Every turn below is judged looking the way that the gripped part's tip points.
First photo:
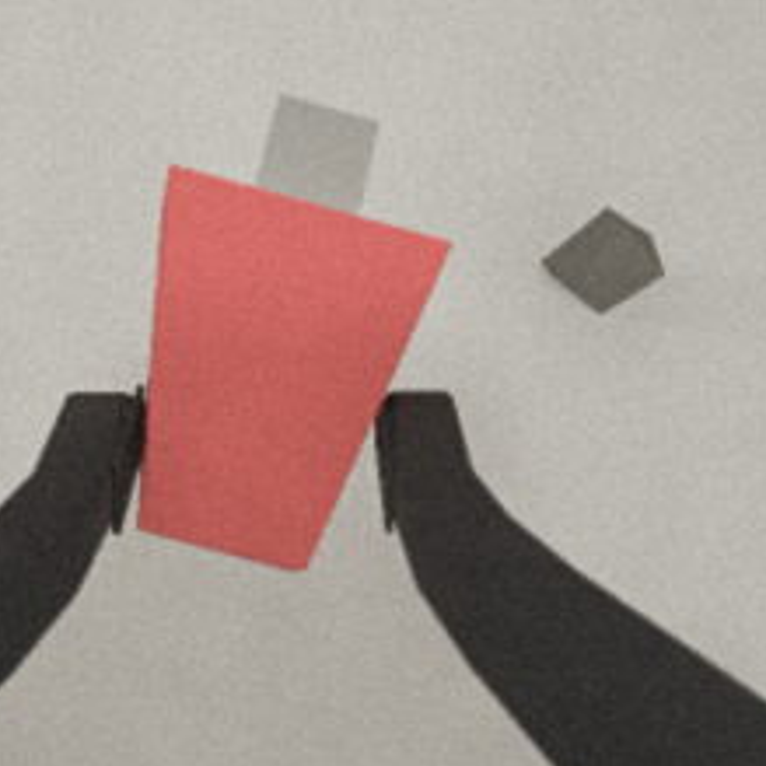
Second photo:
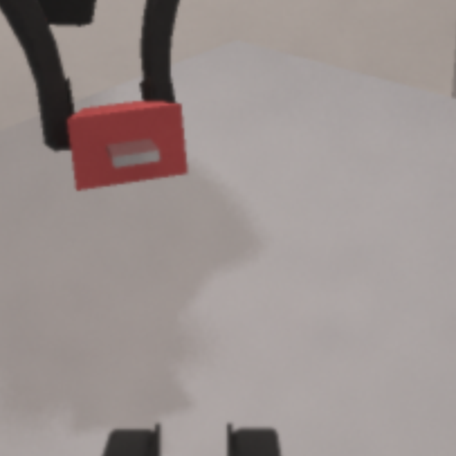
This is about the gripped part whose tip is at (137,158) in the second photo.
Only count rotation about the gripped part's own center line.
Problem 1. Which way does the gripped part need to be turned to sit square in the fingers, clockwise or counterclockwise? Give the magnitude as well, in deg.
counterclockwise, 8°
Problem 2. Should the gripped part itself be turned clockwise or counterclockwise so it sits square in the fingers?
counterclockwise
